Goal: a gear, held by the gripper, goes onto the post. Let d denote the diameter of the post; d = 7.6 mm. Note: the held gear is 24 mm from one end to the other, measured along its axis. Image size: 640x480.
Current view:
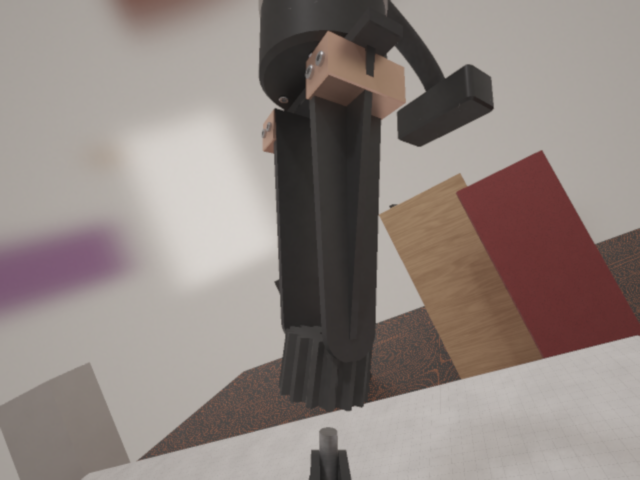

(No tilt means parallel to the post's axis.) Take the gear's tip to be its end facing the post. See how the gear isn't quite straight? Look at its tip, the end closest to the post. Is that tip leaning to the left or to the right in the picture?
Left

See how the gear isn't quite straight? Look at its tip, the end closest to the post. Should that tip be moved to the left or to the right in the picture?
Right

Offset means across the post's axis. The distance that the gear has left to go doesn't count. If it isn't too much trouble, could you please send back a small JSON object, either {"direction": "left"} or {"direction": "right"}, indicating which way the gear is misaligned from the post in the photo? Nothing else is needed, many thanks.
{"direction": "left"}

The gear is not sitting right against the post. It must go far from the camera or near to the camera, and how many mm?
Near to the camera, by 4.0 mm.

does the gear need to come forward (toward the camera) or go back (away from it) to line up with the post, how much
forward, 4.0 mm

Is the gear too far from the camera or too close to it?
Too far from the camera, by 4.0 mm.
